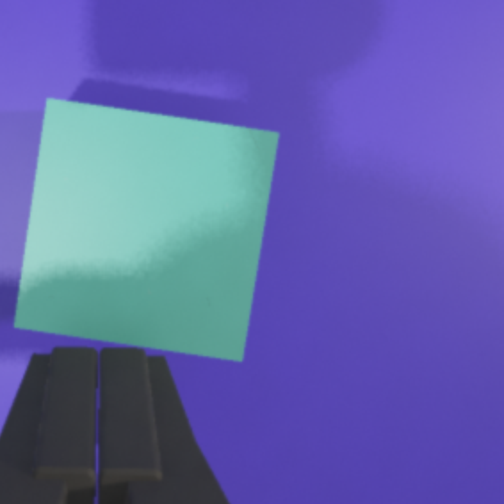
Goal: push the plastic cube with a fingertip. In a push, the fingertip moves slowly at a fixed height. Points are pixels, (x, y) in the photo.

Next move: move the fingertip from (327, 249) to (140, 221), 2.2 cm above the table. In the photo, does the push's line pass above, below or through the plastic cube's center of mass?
Through it

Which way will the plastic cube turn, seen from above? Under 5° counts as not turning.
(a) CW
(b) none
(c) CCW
b
